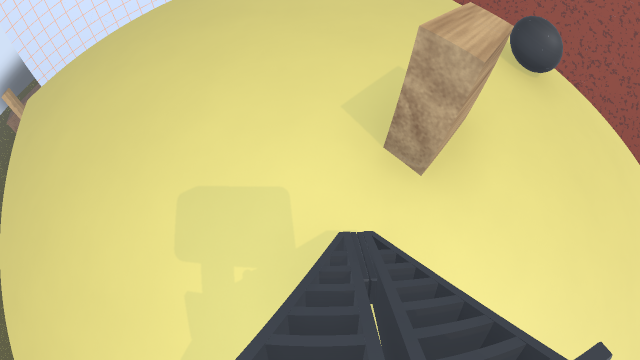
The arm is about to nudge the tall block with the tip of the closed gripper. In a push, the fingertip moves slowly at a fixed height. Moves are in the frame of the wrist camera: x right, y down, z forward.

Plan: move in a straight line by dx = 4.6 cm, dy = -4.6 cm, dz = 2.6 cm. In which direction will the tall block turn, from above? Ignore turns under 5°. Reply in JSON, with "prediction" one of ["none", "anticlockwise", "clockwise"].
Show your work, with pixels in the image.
The push goes from (355, 242) to (434, 140).
In the image, it goes mostly up.
The center of mass is at (451, 85). Projected to the push's height, it's at (435, 118).
The push's line passes right of the center of mass.
Pushing up, right of the center of mass, turns it counterclockwise.
Answer: {"prediction": "anticlockwise"}

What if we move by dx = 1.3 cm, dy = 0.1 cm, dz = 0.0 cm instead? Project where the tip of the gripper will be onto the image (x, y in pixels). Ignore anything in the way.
(386, 243)

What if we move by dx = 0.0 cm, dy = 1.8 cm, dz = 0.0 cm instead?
(354, 283)

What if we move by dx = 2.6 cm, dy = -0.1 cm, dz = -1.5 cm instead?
(432, 245)
